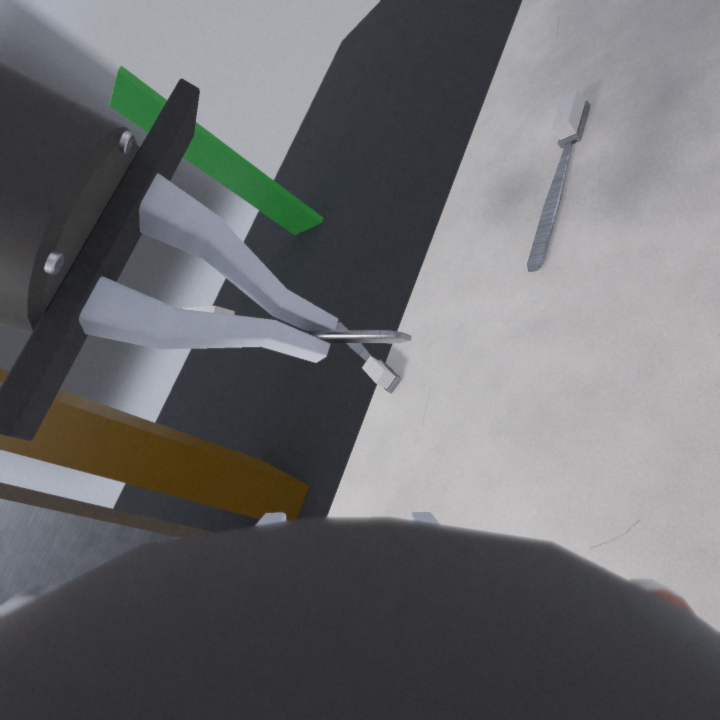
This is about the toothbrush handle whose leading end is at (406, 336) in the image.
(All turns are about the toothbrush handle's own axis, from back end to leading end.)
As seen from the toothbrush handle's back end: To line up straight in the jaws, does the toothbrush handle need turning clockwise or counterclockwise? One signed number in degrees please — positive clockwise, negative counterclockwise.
-17
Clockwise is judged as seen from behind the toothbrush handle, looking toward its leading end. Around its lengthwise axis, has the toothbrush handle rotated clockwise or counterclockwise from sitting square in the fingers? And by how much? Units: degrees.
Clockwise, 17°
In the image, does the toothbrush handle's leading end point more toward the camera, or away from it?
Toward
